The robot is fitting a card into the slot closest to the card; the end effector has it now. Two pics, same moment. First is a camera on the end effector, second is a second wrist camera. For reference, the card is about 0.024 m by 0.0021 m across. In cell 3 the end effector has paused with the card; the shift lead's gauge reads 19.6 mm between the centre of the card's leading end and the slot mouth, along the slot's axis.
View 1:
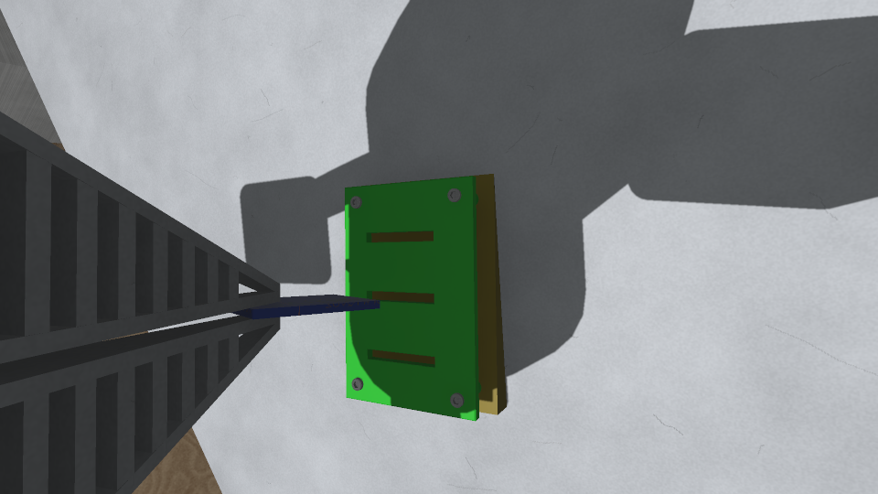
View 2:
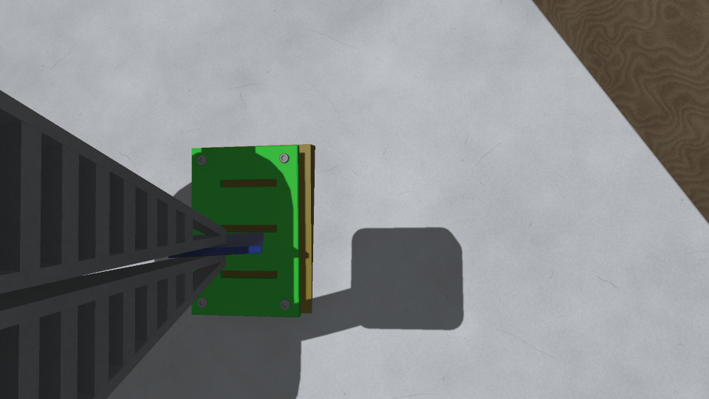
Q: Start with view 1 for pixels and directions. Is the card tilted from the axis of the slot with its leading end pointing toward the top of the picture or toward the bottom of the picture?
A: down

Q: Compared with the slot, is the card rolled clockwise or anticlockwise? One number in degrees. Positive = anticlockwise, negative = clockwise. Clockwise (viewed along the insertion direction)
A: 0

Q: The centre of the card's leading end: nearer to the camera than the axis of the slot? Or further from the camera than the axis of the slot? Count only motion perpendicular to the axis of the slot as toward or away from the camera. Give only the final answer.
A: further

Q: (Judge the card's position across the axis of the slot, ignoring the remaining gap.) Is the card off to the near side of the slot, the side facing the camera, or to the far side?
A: far

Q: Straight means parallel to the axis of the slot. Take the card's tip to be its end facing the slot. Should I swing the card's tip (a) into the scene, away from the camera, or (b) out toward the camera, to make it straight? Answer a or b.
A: a

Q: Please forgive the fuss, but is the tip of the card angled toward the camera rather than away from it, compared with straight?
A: Yes

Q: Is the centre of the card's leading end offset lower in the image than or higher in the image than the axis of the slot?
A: higher

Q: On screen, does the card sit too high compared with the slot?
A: Yes
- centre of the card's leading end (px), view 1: (355, 300)
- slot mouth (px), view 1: (398, 297)
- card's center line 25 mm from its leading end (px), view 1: (264, 307)
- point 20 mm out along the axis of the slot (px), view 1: (360, 305)
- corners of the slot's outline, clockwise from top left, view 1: (366, 290), (433, 293), (433, 304), (366, 300)
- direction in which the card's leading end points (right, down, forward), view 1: [0.73, 0.04, 0.68]
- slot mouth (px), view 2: (248, 228)
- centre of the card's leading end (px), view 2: (230, 236)
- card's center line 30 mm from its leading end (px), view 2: (217, 250)
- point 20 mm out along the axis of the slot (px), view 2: (224, 233)
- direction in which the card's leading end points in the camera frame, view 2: [-0.24, -0.01, 0.97]
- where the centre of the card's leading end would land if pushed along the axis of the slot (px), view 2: (252, 231)
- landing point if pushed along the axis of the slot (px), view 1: (393, 293)

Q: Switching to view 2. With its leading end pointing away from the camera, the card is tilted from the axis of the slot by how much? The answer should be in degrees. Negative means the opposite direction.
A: +20

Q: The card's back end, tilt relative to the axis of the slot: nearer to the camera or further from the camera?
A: nearer
